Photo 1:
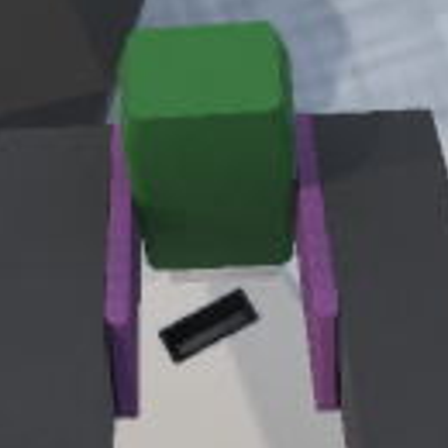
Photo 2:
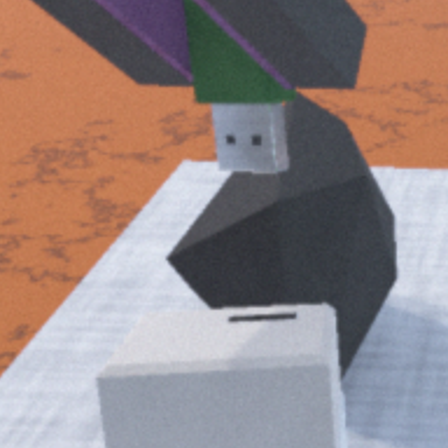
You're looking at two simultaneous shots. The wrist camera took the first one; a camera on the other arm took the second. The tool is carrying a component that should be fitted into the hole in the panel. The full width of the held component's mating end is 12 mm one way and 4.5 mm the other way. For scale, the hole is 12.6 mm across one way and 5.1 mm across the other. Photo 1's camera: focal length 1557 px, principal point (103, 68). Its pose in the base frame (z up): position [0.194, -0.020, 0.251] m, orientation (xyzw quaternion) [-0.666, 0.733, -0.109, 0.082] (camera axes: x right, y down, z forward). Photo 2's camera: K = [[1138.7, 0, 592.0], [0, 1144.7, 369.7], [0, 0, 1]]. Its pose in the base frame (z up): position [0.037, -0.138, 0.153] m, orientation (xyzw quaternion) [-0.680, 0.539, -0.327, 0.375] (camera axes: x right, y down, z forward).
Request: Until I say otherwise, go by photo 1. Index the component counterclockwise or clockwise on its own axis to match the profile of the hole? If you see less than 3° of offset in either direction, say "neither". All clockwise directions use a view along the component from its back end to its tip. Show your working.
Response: Across its tip, its midline runs from (169, 265) to (275, 260)
Matched to the hole, that would run from (175, 288) to (268, 237)
So it's rolled about 27° clockwise
Final answer: counterclockwise
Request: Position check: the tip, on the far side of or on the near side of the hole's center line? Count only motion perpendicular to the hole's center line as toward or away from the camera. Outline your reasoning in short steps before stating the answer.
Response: Photo 1: tip at (222, 263), hole at (208, 325)
Photo 2: tip at (253, 170), hole at (262, 317)
Let g be the gap along the axis, d the offset away from photo 1's camera, and s the offset to the right in photo 1
s ≈ 2.2 mm
In photo 1 it looks 6.8 mm out along the axis: 0.32 g + 0.95 d - 0.02 s = 6.8
In photo 2 it looks 26.7 mm out along the axis: 0.97 g + 0.2 d - 0.12 s = 26.7
Solving: g = 28.3 mm, d = -2.3 mm
Final answer: near side
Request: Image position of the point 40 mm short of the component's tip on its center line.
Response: (207, 107)
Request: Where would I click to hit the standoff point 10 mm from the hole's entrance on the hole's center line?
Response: (206, 299)
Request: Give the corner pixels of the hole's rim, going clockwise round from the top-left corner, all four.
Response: (156, 332), (240, 286), (260, 319), (175, 365)
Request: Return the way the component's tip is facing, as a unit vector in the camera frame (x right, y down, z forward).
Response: [0.10, 0.46, 0.88]
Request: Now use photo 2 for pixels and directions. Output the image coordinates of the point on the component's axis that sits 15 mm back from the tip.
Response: (244, 85)
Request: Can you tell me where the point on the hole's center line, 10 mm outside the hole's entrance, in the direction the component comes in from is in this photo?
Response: (257, 266)
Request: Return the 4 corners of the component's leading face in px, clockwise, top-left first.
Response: (217, 171), (231, 168), (289, 169), (276, 172)
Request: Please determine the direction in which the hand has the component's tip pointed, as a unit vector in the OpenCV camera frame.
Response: [0.02, 0.96, 0.29]
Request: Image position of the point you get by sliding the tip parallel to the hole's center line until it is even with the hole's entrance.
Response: (267, 321)
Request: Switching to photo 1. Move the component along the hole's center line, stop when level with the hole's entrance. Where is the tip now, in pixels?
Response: (227, 341)
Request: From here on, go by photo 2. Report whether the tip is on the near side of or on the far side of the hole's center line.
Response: near side
